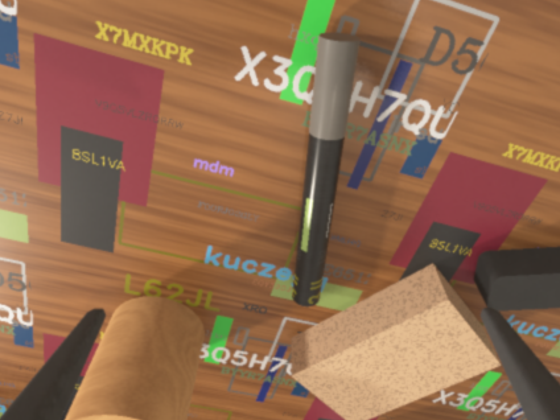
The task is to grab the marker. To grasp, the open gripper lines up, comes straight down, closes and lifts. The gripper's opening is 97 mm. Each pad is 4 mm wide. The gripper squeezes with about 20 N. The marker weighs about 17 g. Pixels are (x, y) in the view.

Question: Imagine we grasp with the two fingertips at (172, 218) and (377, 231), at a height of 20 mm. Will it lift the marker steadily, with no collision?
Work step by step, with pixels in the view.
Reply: Way in: clear.
Between the pads: nothing. They close 4 mm short of it.
Answer: No.
